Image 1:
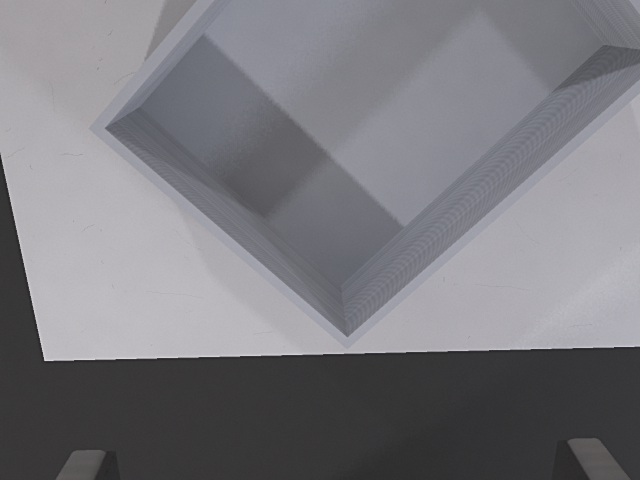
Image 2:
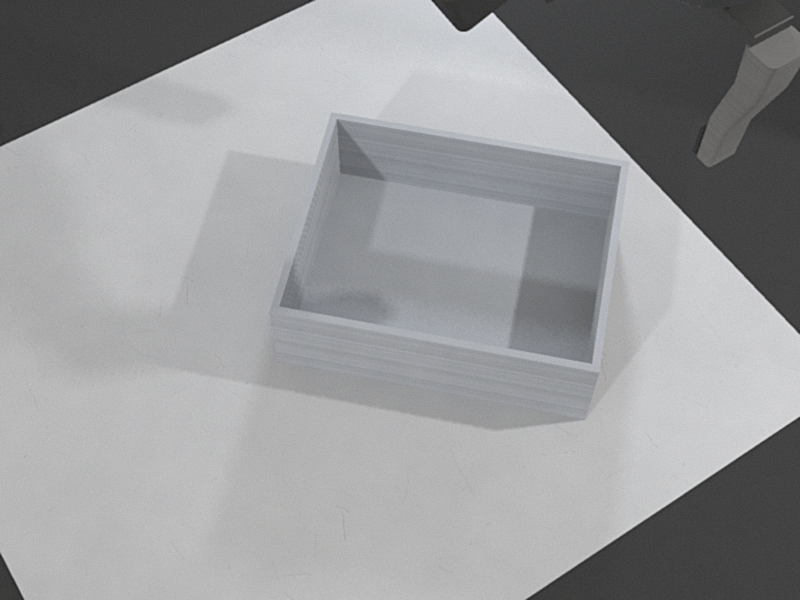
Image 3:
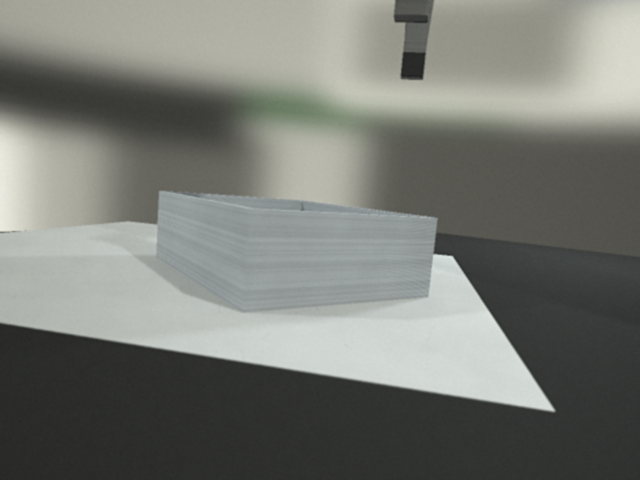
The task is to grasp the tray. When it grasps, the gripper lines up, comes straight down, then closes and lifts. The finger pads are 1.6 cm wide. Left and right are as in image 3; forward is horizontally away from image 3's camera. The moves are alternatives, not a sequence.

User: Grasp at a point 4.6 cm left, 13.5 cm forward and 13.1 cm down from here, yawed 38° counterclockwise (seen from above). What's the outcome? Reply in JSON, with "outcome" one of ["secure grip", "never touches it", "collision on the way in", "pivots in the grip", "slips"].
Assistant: {"outcome": "collision on the way in"}

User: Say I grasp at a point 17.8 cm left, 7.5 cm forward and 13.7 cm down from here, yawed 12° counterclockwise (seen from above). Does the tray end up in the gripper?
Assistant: No.

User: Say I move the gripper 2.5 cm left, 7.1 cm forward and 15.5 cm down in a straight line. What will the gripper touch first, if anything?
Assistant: The tray

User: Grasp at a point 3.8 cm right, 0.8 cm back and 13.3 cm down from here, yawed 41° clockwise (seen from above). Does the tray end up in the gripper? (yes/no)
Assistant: no

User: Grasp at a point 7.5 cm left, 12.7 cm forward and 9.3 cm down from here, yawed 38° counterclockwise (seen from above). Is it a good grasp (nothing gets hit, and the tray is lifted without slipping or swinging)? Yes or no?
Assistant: No

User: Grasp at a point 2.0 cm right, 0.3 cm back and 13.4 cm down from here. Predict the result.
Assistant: It slips out as the fingers close.

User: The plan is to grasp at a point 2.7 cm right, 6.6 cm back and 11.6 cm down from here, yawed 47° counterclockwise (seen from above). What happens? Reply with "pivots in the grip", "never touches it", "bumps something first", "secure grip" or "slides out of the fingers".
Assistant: bumps something first

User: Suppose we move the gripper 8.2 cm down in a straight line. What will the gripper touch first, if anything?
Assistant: Nothing

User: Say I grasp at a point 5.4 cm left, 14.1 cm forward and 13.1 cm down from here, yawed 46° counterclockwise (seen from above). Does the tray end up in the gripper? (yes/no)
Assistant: no
